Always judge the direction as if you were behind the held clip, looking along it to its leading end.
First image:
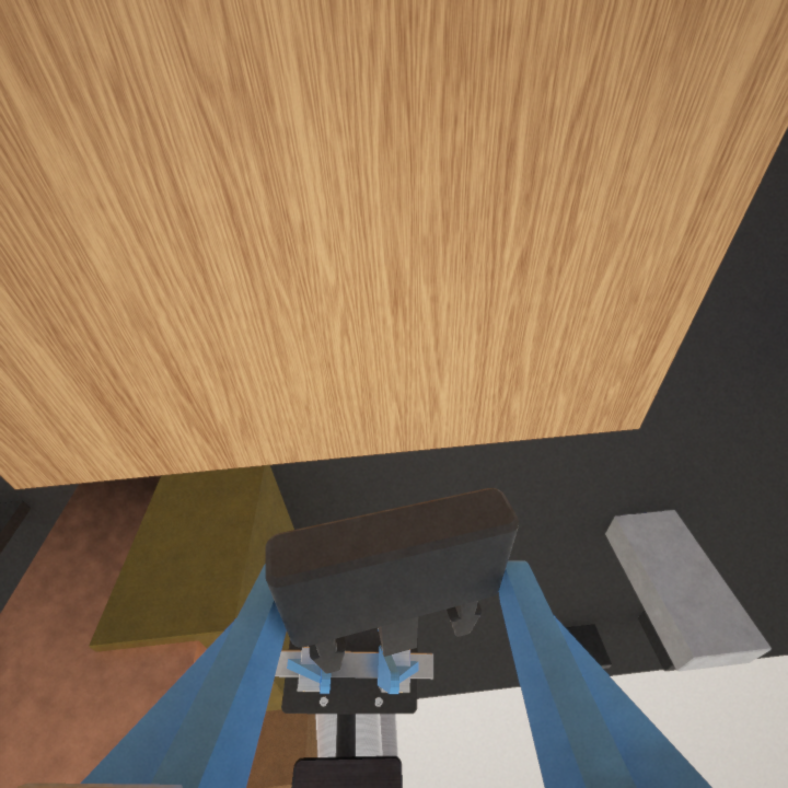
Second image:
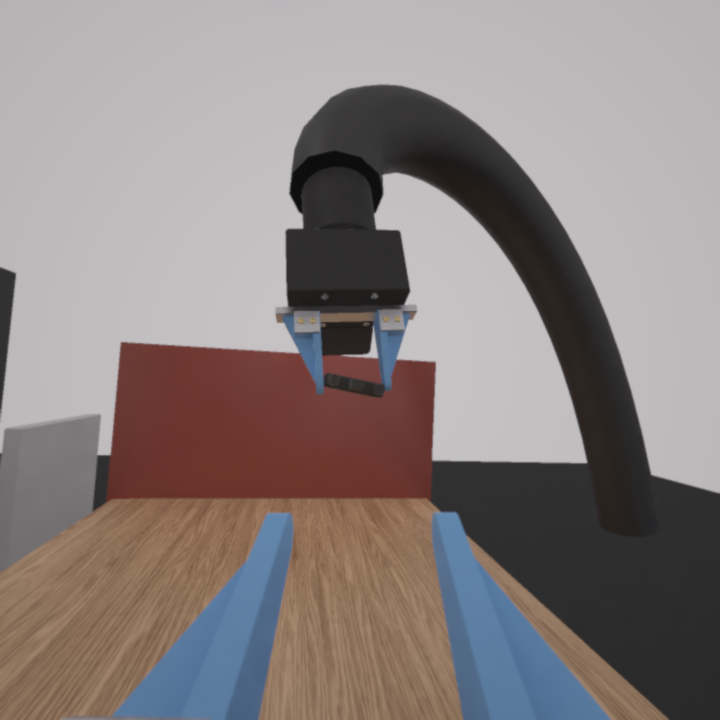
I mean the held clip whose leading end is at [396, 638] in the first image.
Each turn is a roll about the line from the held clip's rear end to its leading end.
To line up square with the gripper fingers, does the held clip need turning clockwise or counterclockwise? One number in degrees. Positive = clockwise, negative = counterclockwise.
15

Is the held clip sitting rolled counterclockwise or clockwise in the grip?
counterclockwise

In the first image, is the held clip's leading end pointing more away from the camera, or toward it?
away
